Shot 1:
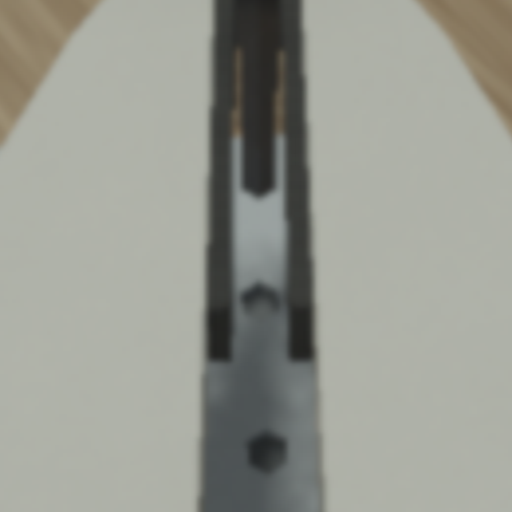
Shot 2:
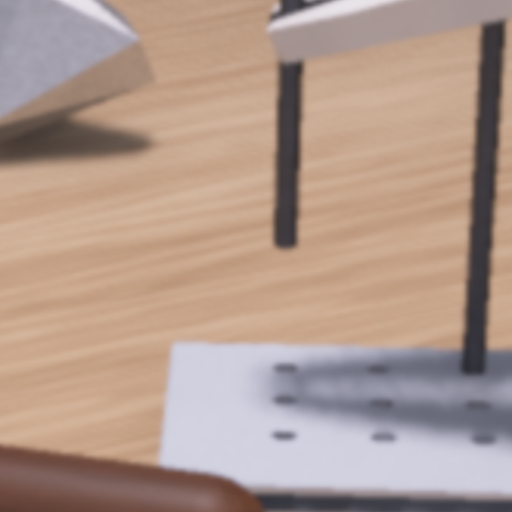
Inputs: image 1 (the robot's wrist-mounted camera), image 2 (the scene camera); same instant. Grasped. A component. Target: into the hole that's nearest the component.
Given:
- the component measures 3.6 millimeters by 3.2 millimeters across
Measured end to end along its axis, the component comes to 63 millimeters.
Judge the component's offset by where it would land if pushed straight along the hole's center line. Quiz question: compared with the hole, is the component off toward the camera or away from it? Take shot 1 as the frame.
Away from it
